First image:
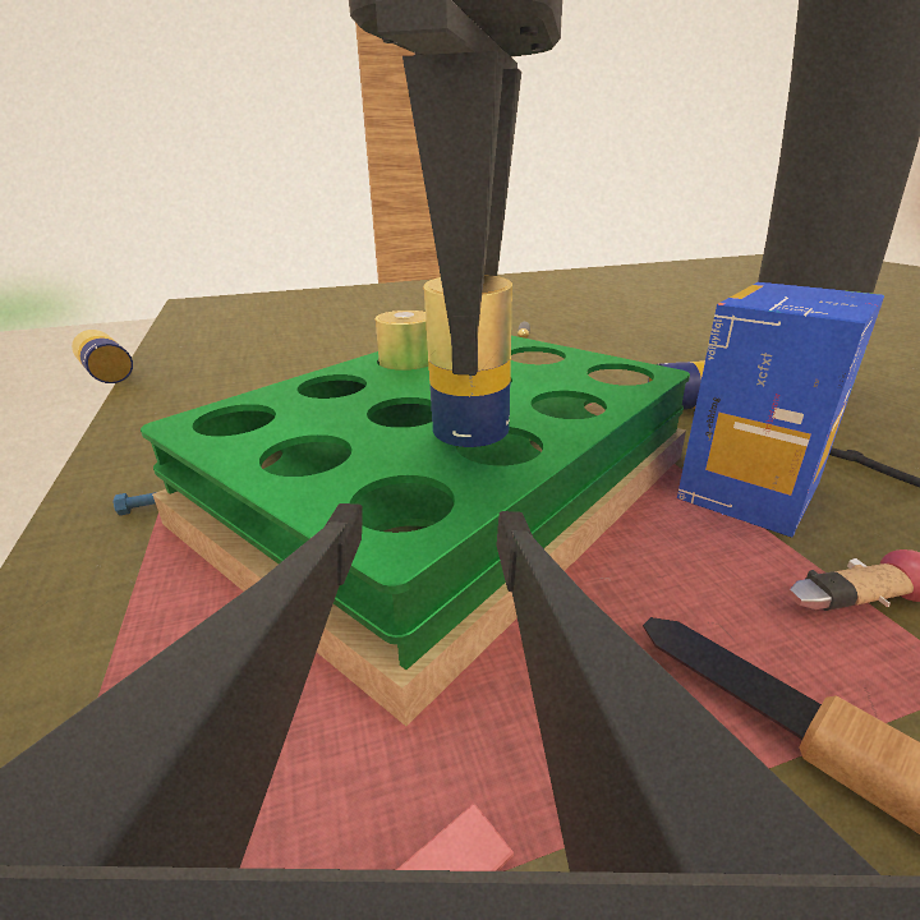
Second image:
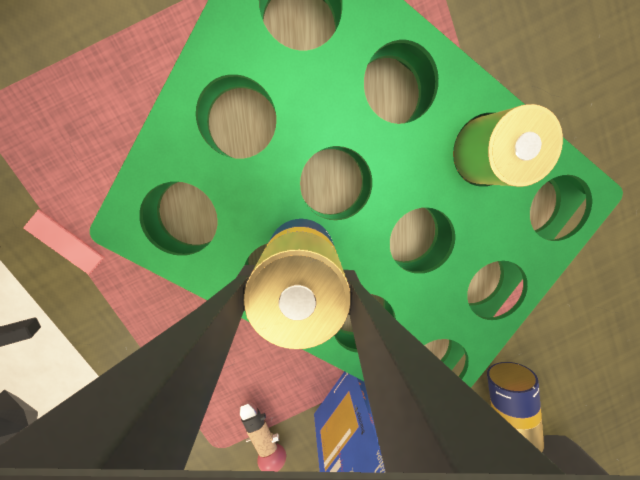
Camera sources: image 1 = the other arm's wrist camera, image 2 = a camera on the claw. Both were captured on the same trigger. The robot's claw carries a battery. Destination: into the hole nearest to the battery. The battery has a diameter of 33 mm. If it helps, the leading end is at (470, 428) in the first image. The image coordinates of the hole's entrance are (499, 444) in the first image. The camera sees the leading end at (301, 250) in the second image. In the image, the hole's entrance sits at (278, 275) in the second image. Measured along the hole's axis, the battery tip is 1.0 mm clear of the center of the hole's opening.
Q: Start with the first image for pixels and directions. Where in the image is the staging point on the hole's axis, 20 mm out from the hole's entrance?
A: (500, 398)

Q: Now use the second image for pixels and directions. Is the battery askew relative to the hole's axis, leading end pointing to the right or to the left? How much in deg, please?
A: 3.2 deg right

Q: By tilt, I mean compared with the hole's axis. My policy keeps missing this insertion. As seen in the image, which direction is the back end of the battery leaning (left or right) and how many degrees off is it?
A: Left, 3.2 degrees

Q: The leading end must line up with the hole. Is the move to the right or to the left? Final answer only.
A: Left

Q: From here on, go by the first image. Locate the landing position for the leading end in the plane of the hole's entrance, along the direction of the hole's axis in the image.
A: (470, 430)

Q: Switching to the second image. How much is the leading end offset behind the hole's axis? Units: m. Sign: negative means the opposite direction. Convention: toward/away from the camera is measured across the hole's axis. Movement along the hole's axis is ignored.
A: -0.0134

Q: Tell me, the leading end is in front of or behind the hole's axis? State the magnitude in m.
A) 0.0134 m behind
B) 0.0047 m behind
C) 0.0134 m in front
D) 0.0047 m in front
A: C

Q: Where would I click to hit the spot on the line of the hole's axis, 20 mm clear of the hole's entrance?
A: (276, 290)

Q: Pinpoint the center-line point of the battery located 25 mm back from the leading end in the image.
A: (300, 266)

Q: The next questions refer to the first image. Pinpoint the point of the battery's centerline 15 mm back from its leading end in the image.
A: (470, 396)

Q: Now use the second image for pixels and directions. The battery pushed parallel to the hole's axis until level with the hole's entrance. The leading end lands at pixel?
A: (301, 250)

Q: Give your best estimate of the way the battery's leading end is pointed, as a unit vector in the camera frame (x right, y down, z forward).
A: [-0.04, -0.22, 0.97]

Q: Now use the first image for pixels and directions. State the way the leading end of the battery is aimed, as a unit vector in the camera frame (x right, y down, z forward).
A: [0.02, 0.85, 0.52]

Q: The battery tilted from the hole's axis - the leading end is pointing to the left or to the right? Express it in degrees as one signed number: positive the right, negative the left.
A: 0.5
